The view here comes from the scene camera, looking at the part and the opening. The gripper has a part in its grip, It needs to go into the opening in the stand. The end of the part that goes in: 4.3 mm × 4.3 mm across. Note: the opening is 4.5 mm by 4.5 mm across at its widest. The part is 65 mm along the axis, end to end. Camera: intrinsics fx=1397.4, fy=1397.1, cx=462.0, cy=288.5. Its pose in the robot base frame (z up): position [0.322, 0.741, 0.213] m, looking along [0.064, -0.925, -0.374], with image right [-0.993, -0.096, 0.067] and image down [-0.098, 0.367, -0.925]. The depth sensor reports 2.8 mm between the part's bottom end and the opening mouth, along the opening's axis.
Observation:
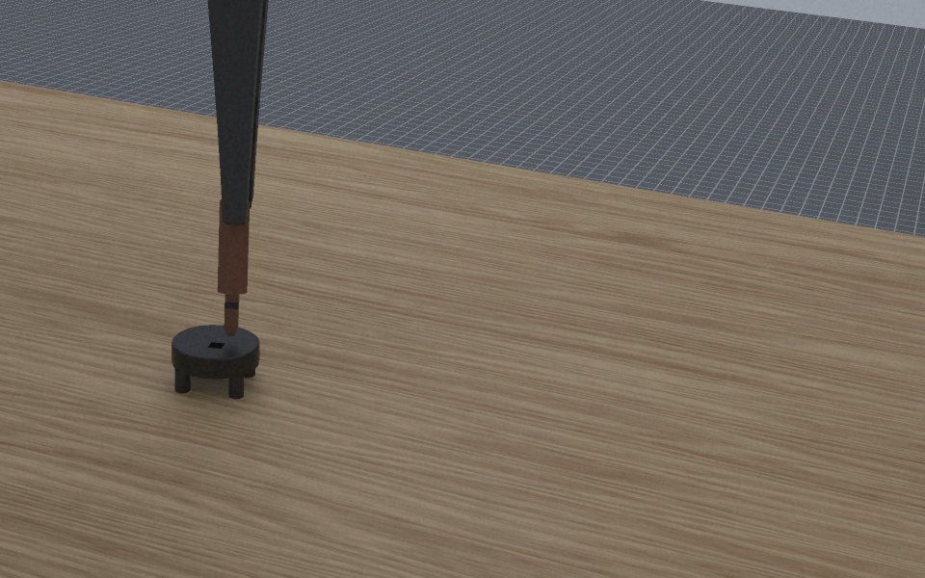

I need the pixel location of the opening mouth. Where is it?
(216, 345)

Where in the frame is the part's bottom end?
(231, 335)

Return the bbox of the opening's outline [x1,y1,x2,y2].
[207, 341, 224, 348]

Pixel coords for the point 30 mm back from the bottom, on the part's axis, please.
(233, 248)

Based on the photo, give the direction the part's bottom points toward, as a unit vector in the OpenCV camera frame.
[-0.07, 0.96, 0.27]

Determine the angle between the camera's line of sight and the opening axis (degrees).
65 degrees

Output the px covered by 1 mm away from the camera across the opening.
1.2

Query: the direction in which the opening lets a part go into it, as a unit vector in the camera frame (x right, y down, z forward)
[-0.07, 0.93, 0.37]

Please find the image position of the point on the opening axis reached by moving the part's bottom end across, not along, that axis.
(216, 337)

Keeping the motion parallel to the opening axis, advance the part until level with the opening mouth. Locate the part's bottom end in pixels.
(231, 342)

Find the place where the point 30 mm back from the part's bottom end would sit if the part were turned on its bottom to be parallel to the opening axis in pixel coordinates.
(231, 251)

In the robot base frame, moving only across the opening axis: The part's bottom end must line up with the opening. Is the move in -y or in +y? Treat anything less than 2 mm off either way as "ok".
+y

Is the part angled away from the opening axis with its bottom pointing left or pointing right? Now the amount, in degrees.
left, 1 degree

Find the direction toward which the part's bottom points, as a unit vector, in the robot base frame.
[-0.01, 0.11, -0.99]

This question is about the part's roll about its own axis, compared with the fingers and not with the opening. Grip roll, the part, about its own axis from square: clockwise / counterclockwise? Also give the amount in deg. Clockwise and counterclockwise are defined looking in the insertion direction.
Hard to tell from this view: somewhere between 28 degrees clockwise and 8 degrees counterclockwise. A closer look or another angle would help.

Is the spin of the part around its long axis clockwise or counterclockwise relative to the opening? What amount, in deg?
Unclear from this view: somewhere between 23 degrees clockwise and 13 degrees counterclockwise. I'd look again from closer, or from another side.

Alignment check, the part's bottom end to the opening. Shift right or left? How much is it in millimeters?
left, 4.9 mm

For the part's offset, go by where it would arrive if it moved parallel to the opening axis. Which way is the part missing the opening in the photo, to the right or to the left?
It's missing it to the right.

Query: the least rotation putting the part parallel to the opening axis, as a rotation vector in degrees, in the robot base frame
[-6, 0, 0]

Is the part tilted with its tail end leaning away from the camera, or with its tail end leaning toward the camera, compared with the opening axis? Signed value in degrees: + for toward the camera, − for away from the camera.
-6

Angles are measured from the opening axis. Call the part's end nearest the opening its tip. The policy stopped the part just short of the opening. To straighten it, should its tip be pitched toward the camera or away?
Its tip should be pitched away from the camera.

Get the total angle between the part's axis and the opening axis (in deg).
6 degrees

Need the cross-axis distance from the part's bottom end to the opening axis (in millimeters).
5.2 mm
